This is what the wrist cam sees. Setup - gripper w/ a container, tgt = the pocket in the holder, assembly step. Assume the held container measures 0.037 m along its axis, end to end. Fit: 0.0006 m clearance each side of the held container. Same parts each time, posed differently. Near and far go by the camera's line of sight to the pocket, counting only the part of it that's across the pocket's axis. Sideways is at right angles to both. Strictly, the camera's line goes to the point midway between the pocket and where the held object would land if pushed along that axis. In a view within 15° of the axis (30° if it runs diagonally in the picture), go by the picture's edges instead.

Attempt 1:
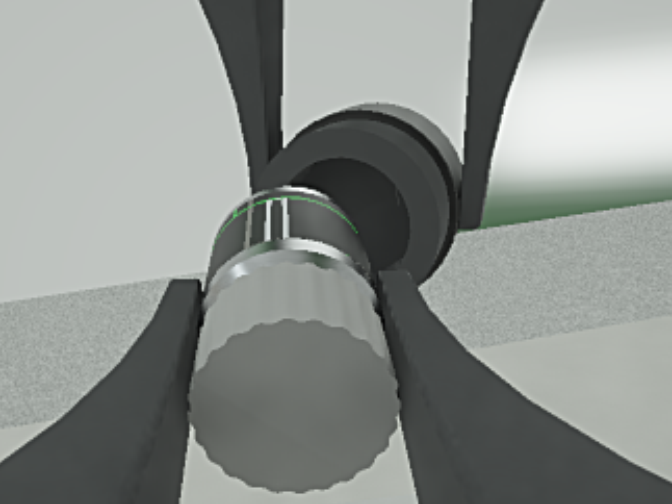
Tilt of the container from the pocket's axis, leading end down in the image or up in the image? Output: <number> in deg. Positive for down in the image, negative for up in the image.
-6

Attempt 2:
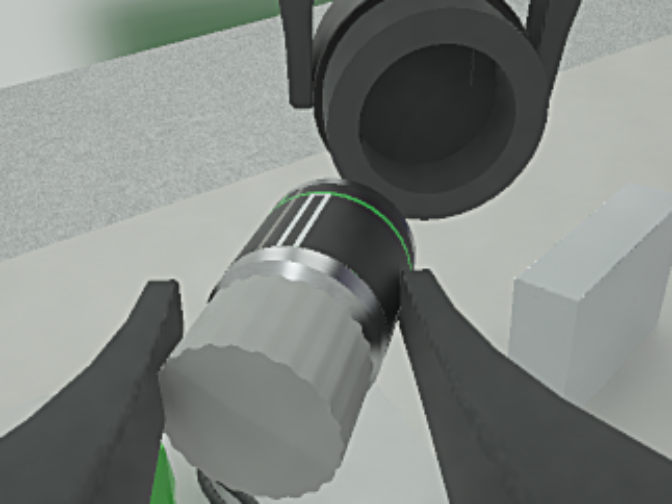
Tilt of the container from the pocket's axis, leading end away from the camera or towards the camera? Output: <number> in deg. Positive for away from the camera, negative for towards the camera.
8

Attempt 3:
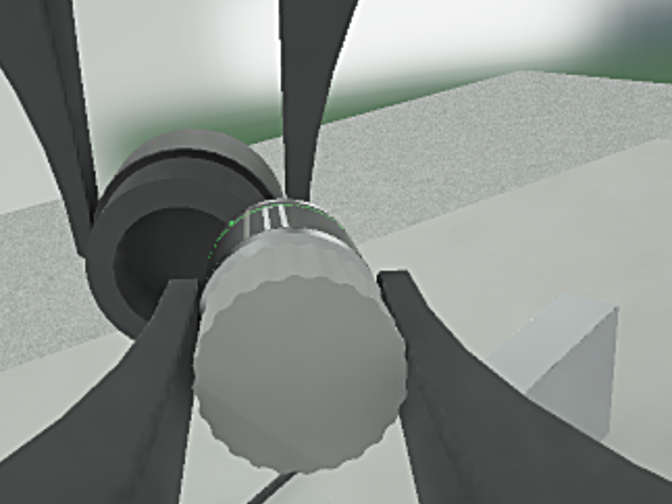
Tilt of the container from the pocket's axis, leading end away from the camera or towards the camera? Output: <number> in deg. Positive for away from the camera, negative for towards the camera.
9
